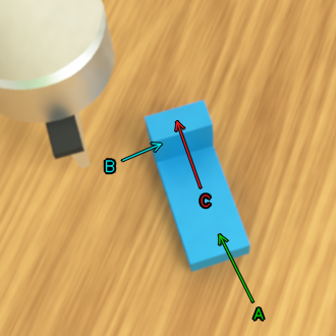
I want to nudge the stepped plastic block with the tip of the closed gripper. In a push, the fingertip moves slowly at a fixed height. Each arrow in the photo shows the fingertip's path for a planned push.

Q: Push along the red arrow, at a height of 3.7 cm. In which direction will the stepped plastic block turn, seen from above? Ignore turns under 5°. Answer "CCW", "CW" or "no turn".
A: no turn
